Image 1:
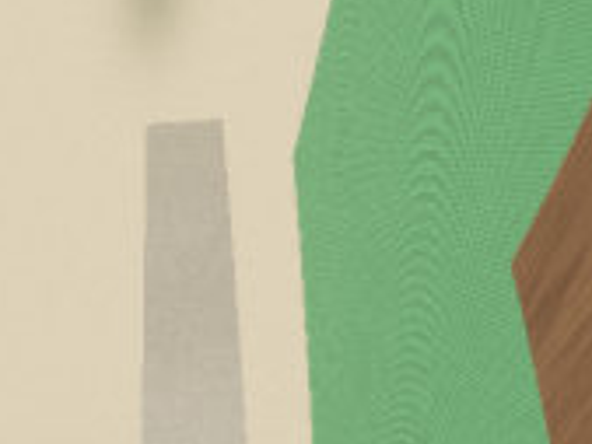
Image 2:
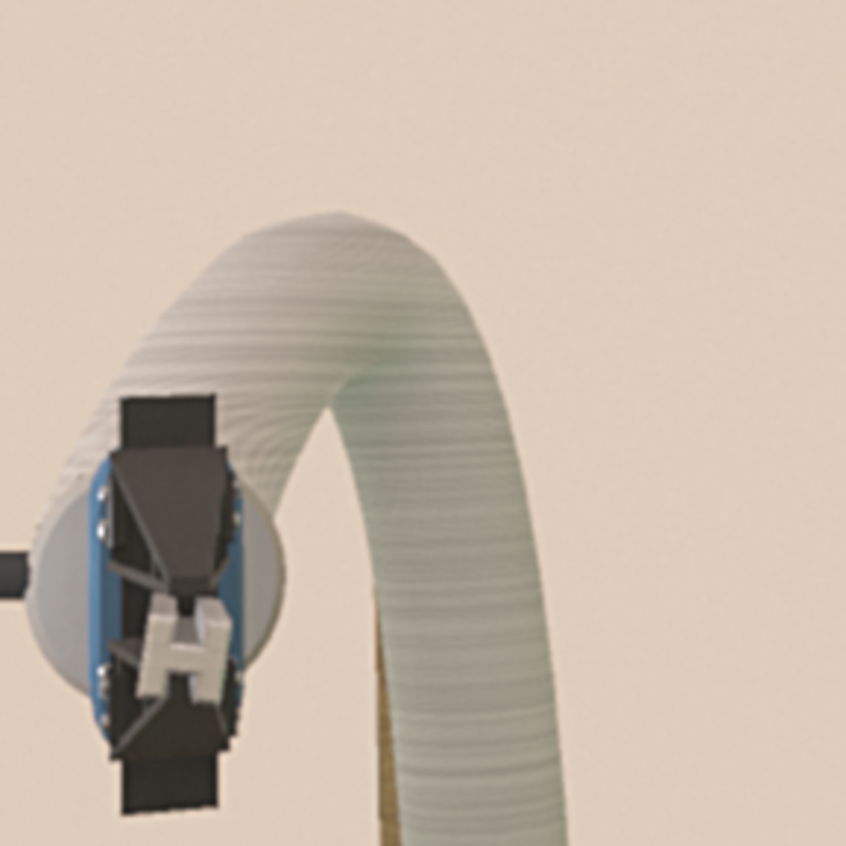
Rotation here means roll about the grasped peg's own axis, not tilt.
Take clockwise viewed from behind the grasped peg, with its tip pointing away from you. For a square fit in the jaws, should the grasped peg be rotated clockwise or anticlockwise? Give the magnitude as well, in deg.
Clockwise, 9°
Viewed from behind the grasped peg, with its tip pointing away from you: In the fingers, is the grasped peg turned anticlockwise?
Yes
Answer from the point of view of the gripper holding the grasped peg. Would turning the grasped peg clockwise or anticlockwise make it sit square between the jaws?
Clockwise
